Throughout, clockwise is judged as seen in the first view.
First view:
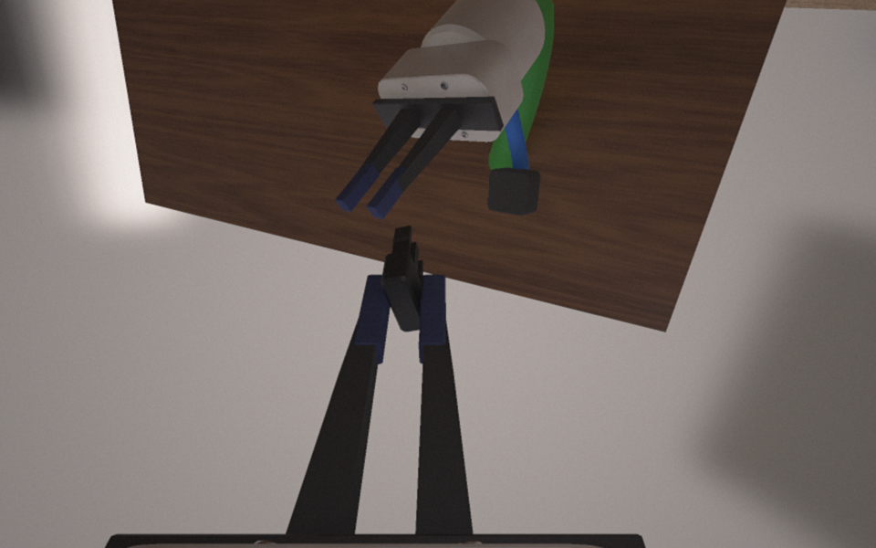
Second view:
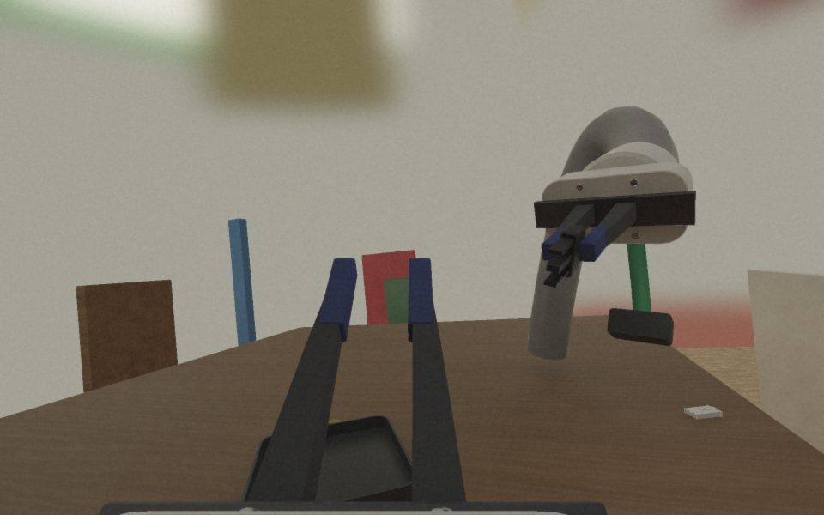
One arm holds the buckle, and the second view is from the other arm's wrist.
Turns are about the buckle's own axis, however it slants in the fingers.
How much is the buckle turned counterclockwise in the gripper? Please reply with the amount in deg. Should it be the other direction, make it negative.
14
